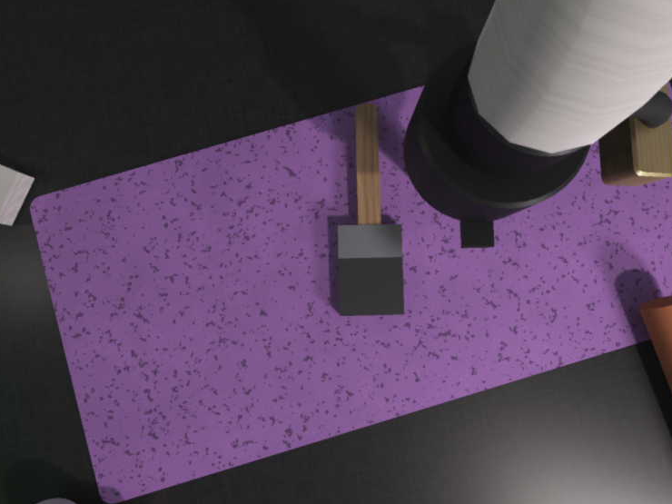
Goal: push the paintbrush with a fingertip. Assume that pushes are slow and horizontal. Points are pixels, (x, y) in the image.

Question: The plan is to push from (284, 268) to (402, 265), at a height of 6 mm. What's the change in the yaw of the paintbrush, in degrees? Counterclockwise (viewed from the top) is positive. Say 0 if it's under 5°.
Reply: 30
